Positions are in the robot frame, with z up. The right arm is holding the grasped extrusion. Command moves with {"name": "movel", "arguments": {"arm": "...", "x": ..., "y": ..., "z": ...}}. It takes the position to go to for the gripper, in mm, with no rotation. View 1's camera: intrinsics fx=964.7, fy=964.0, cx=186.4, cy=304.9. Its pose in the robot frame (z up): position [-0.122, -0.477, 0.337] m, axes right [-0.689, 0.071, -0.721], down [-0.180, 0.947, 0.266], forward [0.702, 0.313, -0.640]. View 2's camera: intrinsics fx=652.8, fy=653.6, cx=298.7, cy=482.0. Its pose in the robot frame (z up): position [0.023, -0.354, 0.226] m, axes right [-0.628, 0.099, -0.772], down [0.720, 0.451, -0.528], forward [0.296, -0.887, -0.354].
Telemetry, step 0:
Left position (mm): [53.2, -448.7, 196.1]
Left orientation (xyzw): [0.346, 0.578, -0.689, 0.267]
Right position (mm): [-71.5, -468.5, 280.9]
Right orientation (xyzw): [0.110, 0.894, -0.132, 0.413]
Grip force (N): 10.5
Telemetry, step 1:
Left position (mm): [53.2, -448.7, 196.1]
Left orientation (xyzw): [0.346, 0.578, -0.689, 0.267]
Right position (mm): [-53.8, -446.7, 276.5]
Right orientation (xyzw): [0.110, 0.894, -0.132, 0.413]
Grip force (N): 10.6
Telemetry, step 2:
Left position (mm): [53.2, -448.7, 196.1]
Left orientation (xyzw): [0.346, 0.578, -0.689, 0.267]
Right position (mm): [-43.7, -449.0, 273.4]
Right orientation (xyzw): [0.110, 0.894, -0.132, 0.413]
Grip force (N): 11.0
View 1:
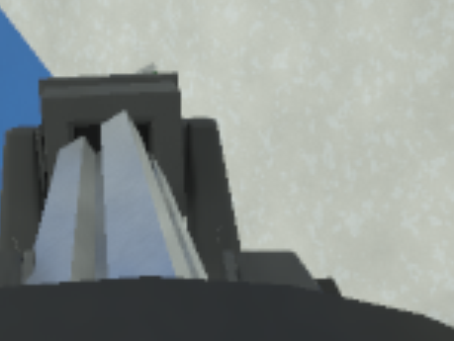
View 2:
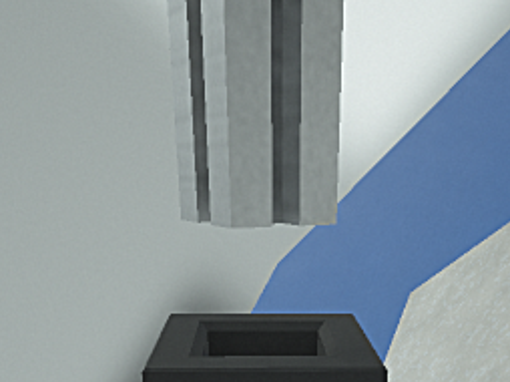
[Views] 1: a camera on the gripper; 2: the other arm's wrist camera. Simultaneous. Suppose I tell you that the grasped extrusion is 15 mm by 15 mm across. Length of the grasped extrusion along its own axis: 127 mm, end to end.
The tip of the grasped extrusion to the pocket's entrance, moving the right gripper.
{"name": "movel", "arguments": {"arm": "right", "x": -32.8, "y": -446.4, "z": 263.9}}
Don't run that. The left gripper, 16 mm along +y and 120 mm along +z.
{"name": "movel", "arguments": {"arm": "left", "x": 53.2, "y": -432.7, "z": 316.1}}
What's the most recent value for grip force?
11.0 N
